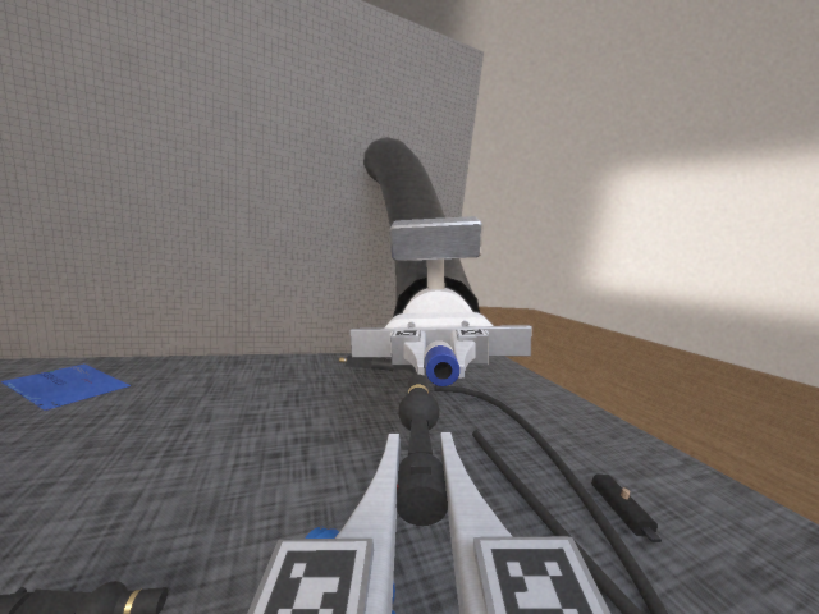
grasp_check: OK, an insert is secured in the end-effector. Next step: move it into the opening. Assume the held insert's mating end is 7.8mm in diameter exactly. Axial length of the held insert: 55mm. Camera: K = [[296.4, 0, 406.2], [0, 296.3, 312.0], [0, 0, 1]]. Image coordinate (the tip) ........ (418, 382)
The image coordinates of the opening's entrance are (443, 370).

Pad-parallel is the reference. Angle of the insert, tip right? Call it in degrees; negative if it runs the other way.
0
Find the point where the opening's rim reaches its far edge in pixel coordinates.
(444, 379)
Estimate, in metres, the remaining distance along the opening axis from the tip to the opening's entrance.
0.008 m
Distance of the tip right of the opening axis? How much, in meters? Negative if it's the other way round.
-0.011
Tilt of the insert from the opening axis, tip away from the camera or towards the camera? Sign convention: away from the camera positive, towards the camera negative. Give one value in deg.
-8
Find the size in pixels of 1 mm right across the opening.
2.3
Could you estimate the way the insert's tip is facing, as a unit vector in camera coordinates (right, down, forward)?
[0.02, -0.30, 0.95]
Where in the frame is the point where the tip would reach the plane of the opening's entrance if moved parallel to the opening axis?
(417, 374)
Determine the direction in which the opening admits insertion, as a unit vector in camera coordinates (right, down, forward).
[0.02, -0.16, 0.99]
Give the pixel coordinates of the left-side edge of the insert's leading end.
(408, 383)
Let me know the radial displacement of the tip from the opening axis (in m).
0.011
